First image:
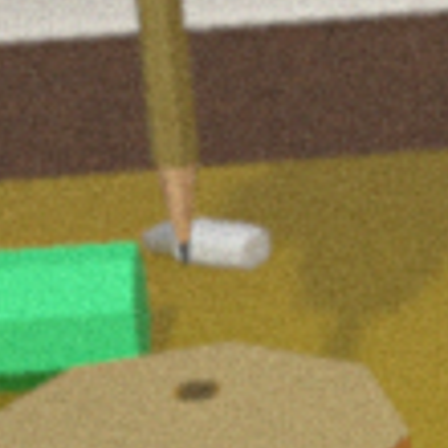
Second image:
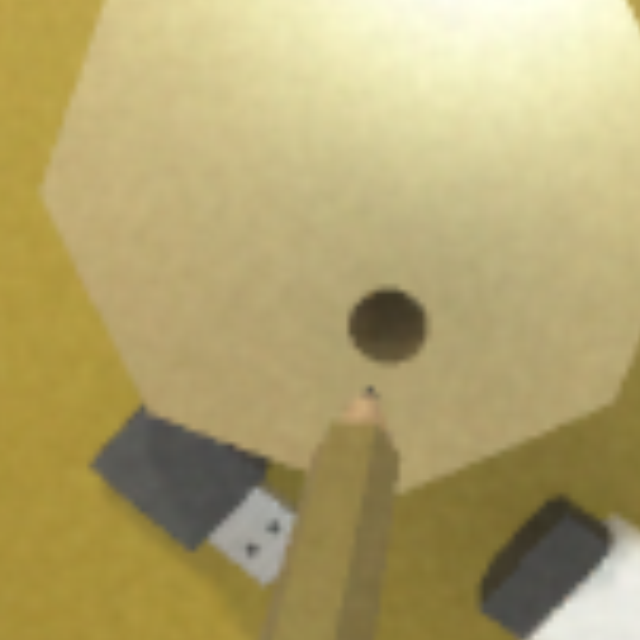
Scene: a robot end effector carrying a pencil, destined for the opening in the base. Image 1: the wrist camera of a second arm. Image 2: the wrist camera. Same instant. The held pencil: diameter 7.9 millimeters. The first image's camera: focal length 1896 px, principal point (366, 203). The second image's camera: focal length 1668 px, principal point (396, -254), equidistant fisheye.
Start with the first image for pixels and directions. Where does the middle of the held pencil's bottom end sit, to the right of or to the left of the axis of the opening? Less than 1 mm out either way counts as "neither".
neither
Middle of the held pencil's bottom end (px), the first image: (186, 265)
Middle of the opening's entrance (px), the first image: (197, 390)
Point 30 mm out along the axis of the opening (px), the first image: (180, 226)
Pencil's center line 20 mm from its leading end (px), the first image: (174, 151)
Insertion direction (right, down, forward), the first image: [0.07, 0.95, 0.32]
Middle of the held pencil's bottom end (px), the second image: (369, 390)
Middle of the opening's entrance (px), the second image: (388, 326)
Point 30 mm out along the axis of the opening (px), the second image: (369, 415)
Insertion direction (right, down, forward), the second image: [0.05, 0.06, 1.00]
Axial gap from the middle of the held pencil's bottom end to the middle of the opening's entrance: 23.3 mm
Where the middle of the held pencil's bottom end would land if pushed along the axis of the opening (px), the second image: (384, 325)
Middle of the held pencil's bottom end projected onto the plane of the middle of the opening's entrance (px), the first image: (199, 391)

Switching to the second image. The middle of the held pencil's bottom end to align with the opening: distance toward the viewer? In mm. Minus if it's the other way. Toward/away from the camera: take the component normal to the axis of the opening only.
-0.1
